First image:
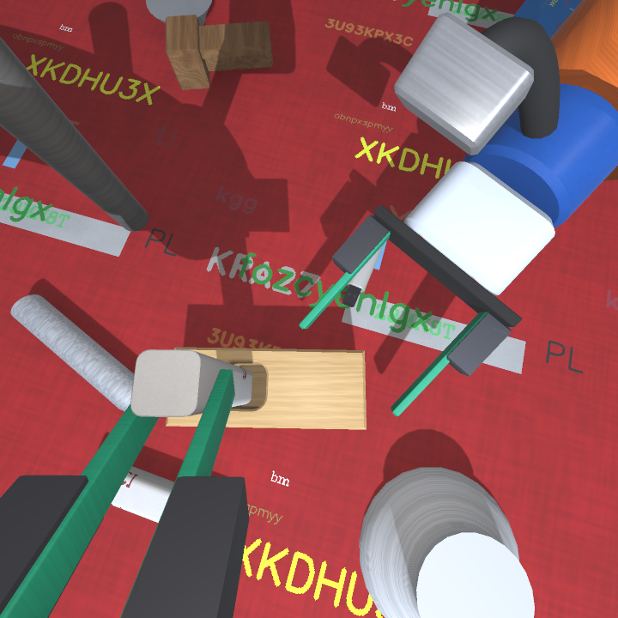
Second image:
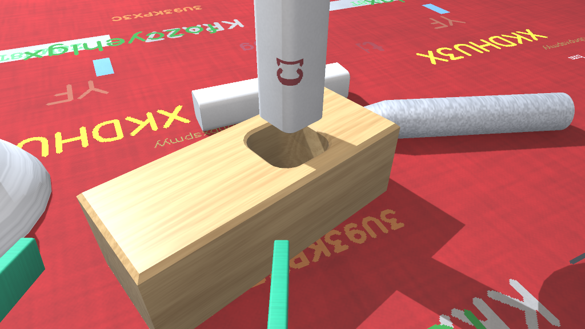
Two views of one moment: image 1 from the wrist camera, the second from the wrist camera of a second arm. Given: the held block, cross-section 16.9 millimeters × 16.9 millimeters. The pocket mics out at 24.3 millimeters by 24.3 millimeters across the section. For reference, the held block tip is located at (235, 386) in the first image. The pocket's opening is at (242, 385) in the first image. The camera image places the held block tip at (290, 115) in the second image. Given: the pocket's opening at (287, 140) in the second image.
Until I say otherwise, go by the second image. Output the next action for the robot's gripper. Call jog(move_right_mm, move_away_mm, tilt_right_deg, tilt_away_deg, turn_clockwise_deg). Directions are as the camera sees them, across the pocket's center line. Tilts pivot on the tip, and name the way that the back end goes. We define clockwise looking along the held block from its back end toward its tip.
jog(-1.1, -2.2, 0, 0, 0)
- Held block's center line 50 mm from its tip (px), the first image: (204, 384)
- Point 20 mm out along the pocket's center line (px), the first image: (234, 384)
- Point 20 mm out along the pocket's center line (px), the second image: (287, 88)
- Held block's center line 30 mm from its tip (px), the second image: (291, 27)
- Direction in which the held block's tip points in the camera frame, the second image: [-0.01, 0.77, 0.64]
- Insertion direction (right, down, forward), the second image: [-0.01, 0.77, 0.64]
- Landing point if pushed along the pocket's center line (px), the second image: (290, 136)
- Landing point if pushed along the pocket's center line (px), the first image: (238, 386)
